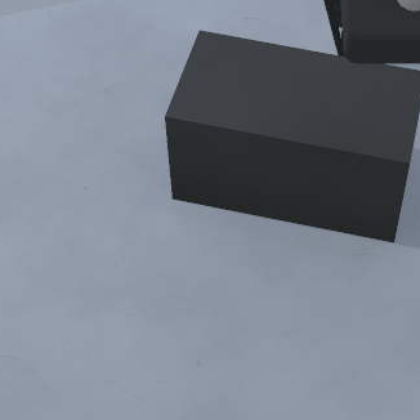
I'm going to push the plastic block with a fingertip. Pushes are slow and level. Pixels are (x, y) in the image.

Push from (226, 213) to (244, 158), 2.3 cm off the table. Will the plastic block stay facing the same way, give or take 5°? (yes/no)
no
